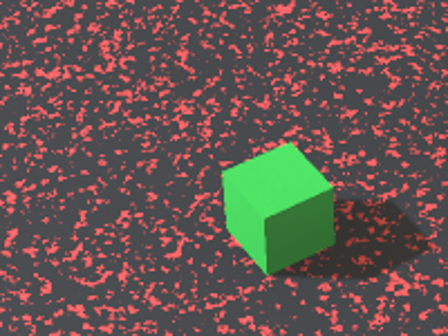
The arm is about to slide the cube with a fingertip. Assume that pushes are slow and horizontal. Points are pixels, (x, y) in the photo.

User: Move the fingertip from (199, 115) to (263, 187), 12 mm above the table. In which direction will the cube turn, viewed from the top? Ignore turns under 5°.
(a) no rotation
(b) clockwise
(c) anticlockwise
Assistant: a
